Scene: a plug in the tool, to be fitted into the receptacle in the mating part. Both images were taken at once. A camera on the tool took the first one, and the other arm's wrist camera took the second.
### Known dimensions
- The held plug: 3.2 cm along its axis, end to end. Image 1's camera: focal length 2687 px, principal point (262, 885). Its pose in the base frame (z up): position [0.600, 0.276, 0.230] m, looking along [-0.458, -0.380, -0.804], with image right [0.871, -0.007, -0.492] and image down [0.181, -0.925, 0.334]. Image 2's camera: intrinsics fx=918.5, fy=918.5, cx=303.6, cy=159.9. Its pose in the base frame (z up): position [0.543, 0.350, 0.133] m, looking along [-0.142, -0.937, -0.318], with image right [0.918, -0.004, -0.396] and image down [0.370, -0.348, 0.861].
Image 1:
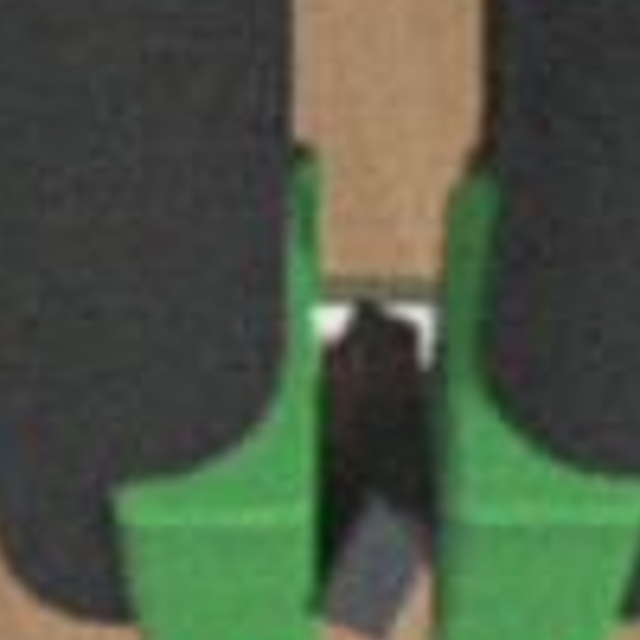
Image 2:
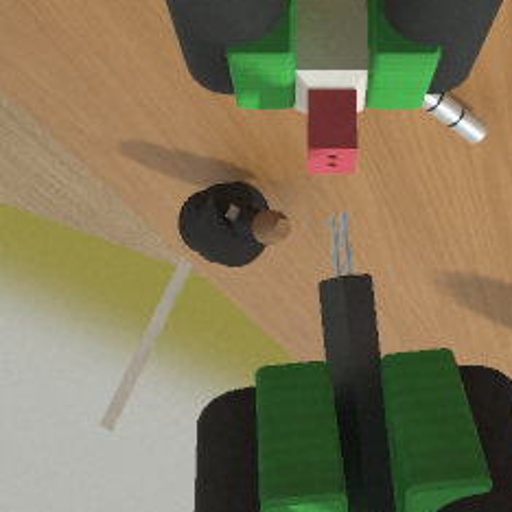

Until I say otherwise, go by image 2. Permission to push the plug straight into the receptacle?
Not yet. Tilt the plug's rear end 5 degrees left and 10 degrees towards the camera, pivoting on its tip. Roll it 25 degrees counterclockwise, as seen from its rear end. Move the plug 0.6 mm left and 8.6 mm away from the camera. Then guide it straight in.
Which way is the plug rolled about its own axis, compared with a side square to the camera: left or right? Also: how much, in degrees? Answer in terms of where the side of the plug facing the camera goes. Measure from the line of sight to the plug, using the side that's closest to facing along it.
Hard to tell from this view: probably between 11 degrees right and 43 degrees right. I'd look again from closer, or from another side.
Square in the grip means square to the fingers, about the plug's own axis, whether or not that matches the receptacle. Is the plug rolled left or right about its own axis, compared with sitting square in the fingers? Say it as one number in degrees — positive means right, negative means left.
25
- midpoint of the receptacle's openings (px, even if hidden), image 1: (364, 437)
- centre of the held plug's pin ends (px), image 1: (359, 313)
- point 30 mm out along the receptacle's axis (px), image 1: (318, 570)
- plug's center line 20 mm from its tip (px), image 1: (369, 460)
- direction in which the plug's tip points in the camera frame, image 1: [0.01, -0.52, 0.85]
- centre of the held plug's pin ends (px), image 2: (337, 214)
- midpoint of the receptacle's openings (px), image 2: (331, 161)
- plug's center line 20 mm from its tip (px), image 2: (356, 397)
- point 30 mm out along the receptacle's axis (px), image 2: (334, 408)
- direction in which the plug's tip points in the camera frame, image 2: [-0.10, -0.98, 0.19]
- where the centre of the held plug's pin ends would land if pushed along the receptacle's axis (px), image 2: (336, 134)
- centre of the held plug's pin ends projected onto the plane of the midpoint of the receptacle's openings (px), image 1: (372, 284)
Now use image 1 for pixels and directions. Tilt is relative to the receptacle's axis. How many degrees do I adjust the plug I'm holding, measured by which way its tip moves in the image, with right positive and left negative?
6°
